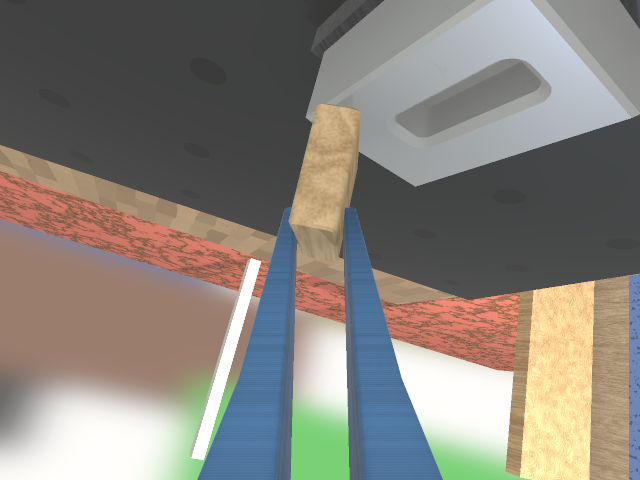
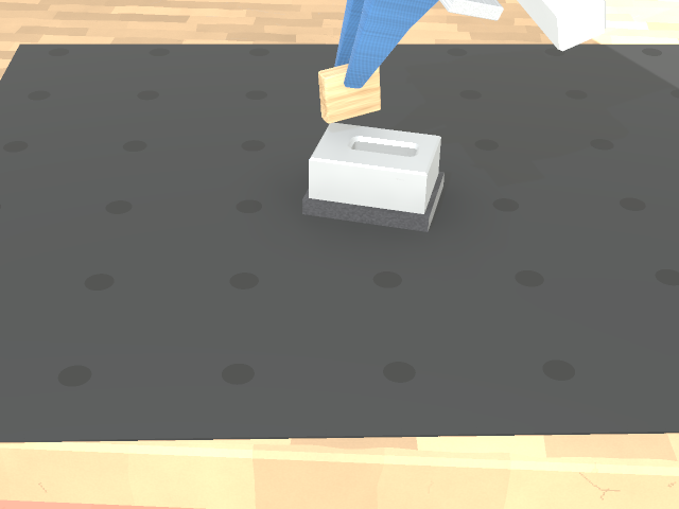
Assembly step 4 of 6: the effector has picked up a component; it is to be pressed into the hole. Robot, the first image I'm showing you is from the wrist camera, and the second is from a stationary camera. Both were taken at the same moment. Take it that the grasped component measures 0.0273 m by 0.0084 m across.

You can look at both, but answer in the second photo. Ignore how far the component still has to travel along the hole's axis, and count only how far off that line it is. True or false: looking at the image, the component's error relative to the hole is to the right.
False

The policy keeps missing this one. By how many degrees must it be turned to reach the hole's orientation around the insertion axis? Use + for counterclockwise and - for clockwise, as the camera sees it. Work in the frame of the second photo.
-38°

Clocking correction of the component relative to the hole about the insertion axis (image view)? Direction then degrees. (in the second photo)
CW 38 deg

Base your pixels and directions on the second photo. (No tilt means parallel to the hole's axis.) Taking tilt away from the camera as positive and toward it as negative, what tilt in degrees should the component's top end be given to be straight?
+3°

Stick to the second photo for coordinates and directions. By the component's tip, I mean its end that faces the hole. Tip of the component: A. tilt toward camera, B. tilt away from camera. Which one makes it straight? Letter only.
A

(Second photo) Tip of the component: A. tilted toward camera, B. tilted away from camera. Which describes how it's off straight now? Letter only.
B

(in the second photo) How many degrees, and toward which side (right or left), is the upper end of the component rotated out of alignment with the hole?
4° to the left

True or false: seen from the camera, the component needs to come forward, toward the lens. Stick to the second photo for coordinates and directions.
True
